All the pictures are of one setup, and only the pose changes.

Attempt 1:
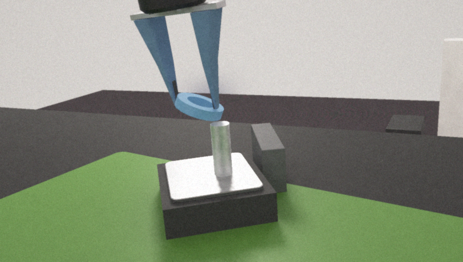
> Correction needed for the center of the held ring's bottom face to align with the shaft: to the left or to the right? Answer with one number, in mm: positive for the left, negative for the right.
-22
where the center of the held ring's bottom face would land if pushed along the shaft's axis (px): [199, 121]

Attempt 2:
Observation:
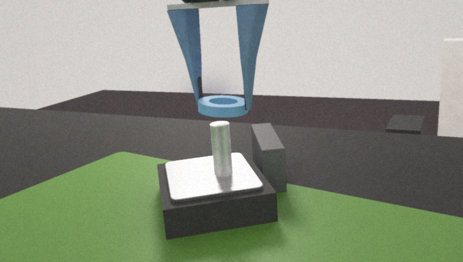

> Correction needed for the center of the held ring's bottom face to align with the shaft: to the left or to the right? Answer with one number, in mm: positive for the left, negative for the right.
5
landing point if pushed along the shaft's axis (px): [224, 123]

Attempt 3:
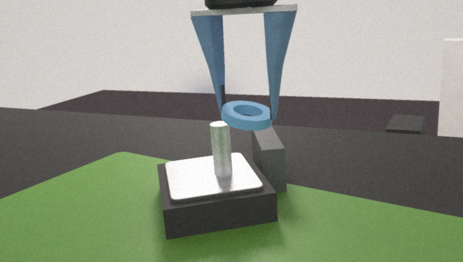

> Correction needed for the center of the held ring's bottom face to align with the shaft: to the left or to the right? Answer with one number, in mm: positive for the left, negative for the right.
28
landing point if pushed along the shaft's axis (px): [246, 125]

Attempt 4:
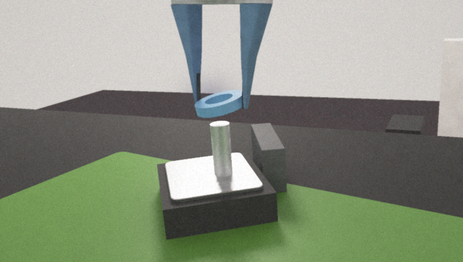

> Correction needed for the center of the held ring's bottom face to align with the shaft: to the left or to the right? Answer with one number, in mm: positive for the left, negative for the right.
3
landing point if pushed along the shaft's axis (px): [222, 123]

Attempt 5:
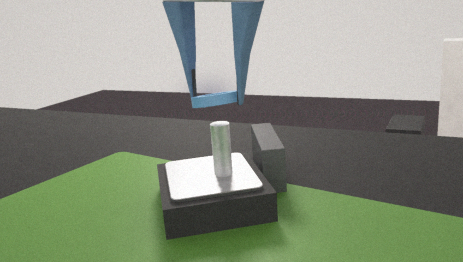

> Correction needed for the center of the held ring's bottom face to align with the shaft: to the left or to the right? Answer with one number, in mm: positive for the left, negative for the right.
-1
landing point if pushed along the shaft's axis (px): [218, 122]

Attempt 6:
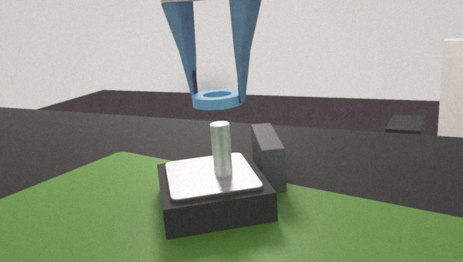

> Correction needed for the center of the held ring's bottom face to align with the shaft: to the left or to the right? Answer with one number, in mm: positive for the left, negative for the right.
0
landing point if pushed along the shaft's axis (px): [219, 123]

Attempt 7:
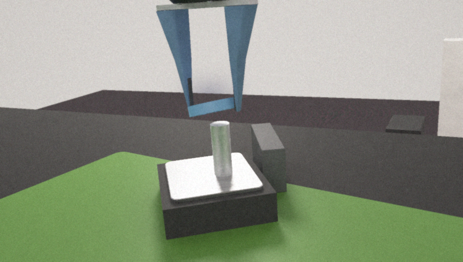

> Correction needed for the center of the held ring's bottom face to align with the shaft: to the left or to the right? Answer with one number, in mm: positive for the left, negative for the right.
-4
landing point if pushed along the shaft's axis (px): [215, 125]

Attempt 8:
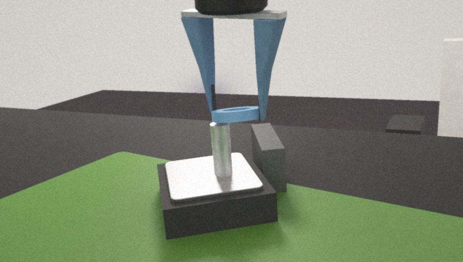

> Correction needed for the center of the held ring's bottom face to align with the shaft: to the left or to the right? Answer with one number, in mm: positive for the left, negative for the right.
19
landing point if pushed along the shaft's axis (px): [237, 123]
